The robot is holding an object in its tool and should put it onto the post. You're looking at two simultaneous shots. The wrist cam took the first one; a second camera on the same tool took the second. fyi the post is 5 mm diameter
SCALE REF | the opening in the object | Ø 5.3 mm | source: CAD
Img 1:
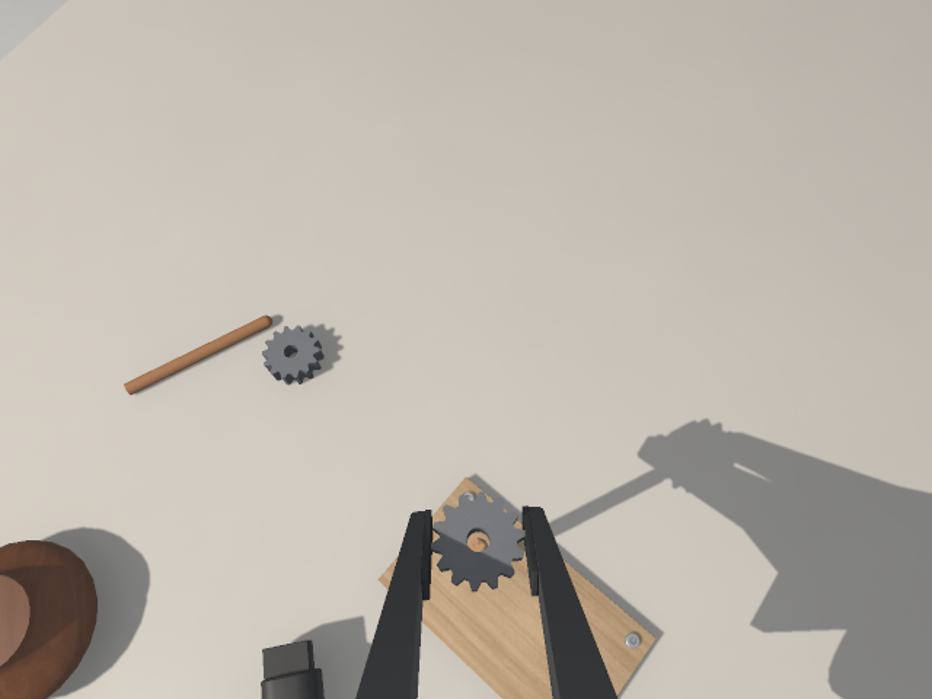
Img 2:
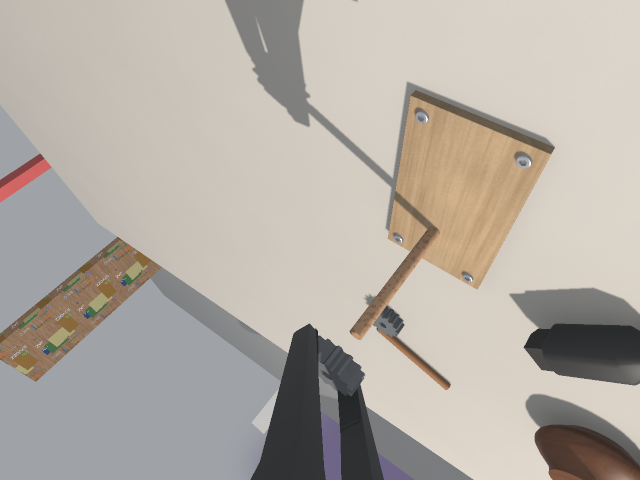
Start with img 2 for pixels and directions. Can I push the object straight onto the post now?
Yes. It's lined up and straight, so push it straight on.
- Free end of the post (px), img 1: [478, 548]
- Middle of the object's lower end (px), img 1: [478, 543]
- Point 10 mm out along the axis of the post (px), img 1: [478, 543]
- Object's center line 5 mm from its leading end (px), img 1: [478, 540]
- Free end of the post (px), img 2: [355, 335]
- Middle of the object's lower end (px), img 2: [338, 357]
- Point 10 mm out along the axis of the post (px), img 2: [338, 357]
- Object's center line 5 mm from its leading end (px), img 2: [330, 368]
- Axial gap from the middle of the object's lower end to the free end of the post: 10 mm
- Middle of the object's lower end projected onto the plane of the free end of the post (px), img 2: [355, 335]
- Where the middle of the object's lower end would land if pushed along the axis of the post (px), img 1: [478, 547]
